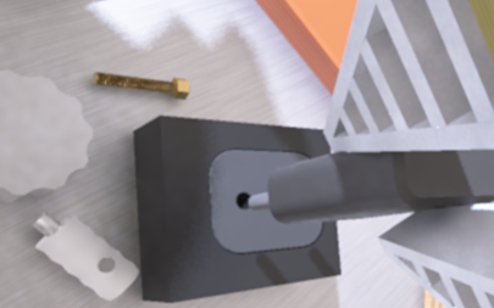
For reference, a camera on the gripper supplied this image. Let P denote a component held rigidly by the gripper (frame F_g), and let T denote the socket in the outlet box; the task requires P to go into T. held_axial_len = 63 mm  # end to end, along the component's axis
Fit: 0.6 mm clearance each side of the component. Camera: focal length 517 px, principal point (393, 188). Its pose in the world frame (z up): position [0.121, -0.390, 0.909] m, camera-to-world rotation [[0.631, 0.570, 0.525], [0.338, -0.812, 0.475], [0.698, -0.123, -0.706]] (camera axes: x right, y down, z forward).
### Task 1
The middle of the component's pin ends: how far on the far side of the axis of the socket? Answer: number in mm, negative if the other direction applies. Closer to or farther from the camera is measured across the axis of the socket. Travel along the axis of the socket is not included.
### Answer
-7.4
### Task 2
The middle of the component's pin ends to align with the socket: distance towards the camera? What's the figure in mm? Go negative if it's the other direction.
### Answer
-7.4
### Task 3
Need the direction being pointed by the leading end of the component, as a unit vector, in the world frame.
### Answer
[0.00, 0.00, -1.00]
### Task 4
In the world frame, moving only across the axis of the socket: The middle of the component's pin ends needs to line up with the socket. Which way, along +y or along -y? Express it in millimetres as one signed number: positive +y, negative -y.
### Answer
+6.2
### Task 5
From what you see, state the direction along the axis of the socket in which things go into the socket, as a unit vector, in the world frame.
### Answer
[0.00, 0.00, -1.00]
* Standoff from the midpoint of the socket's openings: 18.9 mm
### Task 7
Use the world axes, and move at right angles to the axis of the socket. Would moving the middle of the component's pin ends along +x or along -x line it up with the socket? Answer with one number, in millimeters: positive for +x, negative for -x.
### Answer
+4.4
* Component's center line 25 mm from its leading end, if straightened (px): (339, 192)
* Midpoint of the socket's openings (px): (271, 200)
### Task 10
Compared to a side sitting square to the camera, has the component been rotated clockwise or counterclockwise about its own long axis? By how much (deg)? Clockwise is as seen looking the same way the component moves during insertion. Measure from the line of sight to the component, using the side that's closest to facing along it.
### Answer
8 degrees clockwise
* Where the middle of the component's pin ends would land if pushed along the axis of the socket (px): (251, 208)
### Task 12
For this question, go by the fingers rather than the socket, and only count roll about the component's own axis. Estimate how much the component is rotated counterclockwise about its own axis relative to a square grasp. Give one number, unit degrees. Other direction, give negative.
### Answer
-28
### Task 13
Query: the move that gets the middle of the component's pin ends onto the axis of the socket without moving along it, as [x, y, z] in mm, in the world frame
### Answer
[4.4, 6.2, 0.0]
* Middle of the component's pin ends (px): (284, 202)
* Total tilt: 0 degrees
